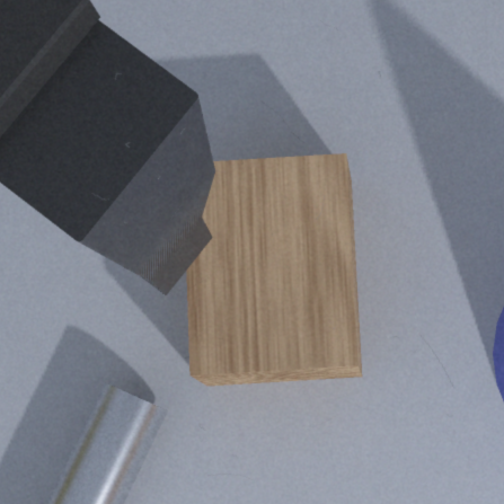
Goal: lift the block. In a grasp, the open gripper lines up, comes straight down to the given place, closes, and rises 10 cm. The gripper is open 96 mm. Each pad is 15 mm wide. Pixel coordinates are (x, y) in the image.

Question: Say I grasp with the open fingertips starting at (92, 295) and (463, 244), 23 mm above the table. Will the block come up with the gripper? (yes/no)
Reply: yes
